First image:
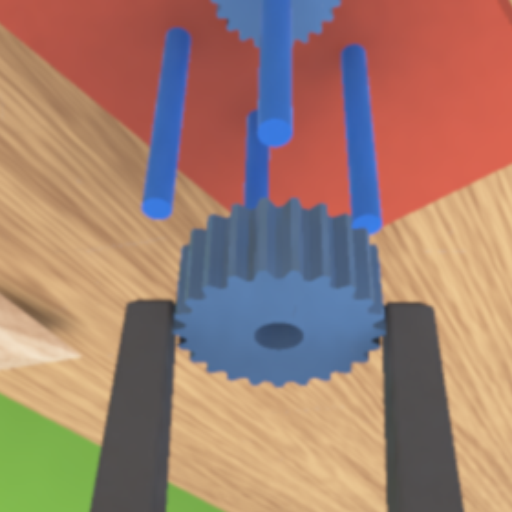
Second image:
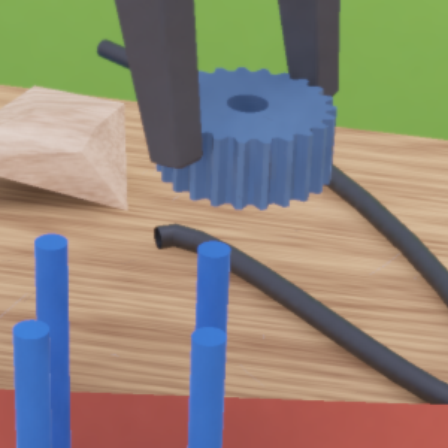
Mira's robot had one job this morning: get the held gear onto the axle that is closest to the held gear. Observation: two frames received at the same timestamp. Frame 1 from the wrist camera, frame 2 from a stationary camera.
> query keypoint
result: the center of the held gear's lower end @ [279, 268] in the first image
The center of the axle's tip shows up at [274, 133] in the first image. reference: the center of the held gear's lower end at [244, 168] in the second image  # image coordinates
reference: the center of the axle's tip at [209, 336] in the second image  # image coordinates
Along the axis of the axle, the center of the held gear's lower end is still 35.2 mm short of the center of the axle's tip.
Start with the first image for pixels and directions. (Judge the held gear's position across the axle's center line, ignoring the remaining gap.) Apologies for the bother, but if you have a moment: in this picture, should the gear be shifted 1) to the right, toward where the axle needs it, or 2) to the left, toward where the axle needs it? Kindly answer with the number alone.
2
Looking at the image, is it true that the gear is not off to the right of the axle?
No
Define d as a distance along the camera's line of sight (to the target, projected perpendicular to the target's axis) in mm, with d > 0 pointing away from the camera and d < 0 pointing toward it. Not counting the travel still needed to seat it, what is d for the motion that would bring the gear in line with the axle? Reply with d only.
6.6
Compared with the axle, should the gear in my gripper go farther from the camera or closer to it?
It should go farther from the camera.
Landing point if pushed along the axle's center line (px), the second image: [235, 352]
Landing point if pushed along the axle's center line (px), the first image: [279, 101]
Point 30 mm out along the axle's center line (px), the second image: [215, 181]
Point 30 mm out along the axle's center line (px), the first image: [273, 269]
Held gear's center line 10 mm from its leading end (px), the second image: [247, 111]
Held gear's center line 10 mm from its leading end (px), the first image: [278, 328]
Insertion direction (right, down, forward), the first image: [0.02, -0.86, 0.51]
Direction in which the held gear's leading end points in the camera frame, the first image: [0.02, -0.86, 0.51]
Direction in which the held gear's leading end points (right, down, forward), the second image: [-0.10, 0.85, 0.51]
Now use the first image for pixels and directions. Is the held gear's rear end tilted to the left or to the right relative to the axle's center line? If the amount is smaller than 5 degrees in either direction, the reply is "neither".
neither
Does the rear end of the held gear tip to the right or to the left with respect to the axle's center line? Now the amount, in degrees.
0 degrees
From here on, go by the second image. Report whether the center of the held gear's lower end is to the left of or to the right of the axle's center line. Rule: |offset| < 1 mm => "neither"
Right
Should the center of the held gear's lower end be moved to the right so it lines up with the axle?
No
